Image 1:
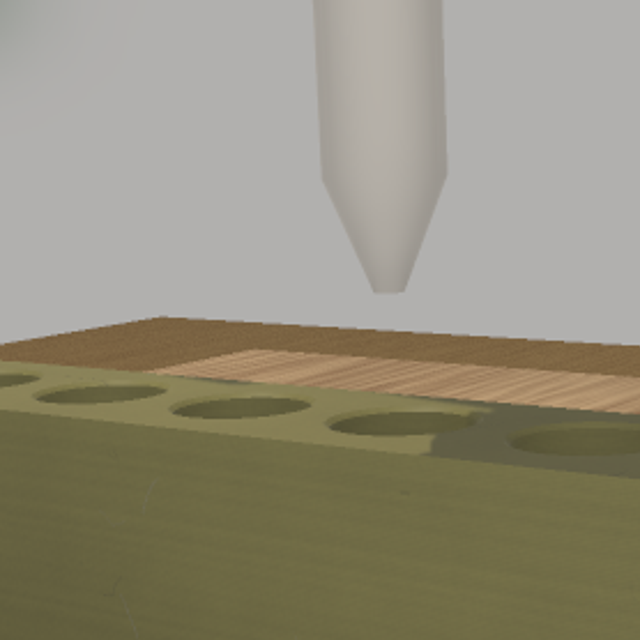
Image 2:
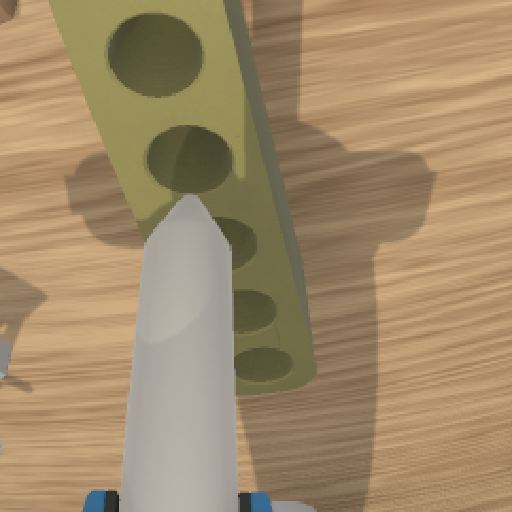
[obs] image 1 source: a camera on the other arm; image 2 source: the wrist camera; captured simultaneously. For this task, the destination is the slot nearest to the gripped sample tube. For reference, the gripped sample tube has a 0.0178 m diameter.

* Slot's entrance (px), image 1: (403, 420)
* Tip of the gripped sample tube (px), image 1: (389, 291)
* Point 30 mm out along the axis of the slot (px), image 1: (395, 208)
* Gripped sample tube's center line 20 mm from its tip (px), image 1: (383, 147)
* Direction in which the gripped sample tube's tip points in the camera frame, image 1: [0.04, 0.96, 0.26]
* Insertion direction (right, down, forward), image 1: [0.03, 0.96, 0.26]
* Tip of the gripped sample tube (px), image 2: (190, 201)
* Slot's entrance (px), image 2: (189, 163)
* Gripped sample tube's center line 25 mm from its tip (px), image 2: (186, 284)
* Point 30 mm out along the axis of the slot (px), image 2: (184, 249)
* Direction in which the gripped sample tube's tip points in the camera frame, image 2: [-0.05, -0.52, 0.86]
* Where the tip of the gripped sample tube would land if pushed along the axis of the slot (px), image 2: (192, 153)
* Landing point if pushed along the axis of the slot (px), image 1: (393, 416)

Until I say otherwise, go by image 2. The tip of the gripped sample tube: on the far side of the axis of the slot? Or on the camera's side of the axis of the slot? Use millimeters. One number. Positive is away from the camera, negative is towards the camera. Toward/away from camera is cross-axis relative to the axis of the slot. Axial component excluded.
-3.2

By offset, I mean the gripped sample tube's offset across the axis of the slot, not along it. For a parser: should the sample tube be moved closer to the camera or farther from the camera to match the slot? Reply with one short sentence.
It should be moved farther from the camera.

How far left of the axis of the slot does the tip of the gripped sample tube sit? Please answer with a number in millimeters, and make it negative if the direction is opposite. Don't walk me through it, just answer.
-0.7

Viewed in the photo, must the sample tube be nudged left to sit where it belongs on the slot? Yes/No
Yes
